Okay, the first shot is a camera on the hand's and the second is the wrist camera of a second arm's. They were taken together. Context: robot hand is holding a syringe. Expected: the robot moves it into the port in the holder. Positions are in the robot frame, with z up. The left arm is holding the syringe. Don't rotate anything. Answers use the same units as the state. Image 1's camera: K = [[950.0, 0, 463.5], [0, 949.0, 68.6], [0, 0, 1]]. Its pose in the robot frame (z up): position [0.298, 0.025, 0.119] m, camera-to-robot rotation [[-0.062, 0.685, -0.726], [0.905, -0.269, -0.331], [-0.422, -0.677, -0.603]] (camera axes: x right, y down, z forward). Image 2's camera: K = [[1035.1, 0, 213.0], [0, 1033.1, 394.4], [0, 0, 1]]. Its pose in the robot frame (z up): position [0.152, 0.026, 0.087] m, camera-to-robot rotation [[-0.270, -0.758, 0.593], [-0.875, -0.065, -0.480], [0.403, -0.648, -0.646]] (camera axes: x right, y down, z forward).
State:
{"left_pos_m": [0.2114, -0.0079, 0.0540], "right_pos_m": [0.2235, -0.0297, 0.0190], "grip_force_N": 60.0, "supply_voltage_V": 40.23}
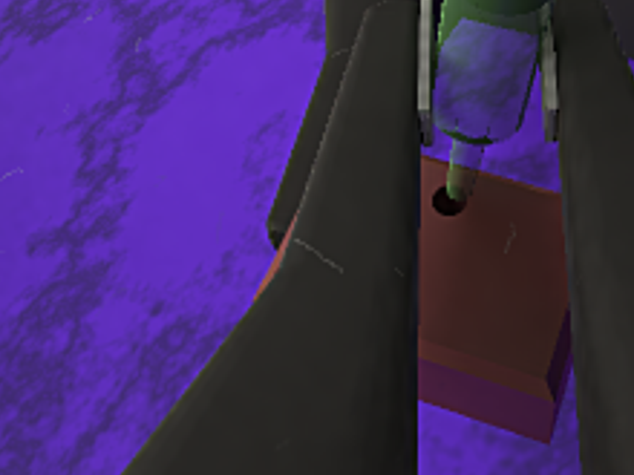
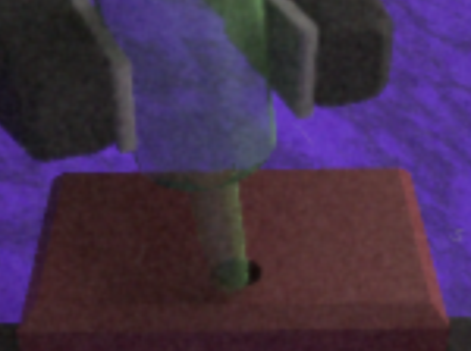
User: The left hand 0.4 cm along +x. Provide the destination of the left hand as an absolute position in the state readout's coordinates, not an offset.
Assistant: [0.2154, -0.0079, 0.0540]
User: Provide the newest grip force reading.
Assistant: 60.0 N
